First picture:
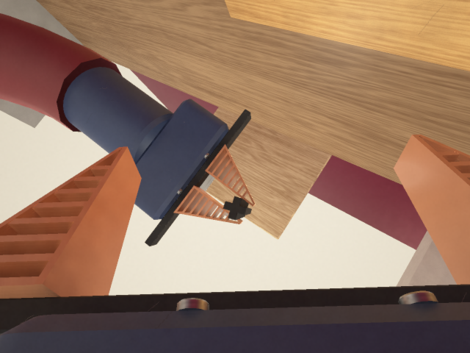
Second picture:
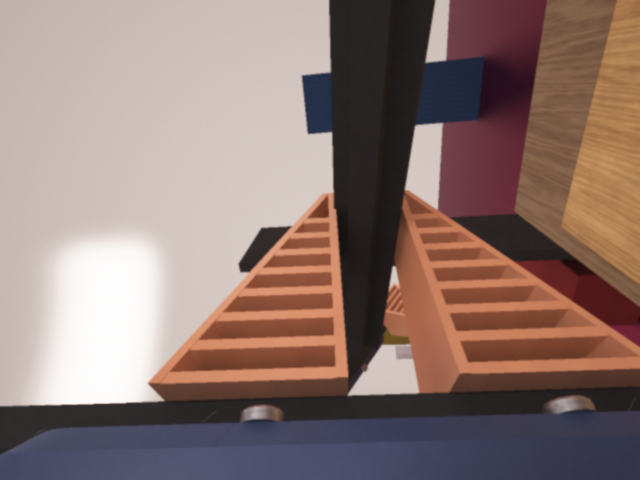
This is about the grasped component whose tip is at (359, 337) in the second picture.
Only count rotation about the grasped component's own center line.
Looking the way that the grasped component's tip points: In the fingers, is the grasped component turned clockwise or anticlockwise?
clockwise
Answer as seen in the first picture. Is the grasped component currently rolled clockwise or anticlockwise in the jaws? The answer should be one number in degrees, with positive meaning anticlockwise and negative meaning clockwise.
+19.8
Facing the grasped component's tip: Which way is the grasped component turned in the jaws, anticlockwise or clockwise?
anticlockwise
